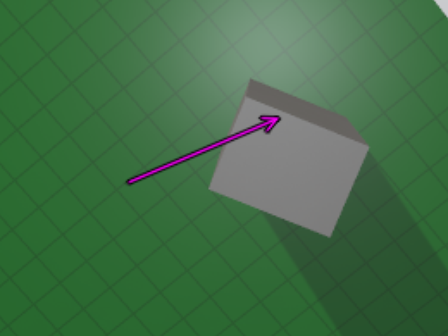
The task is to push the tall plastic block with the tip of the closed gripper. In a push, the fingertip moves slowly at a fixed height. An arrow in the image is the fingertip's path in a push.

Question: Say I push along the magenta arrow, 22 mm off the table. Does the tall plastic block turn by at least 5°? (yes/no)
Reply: yes
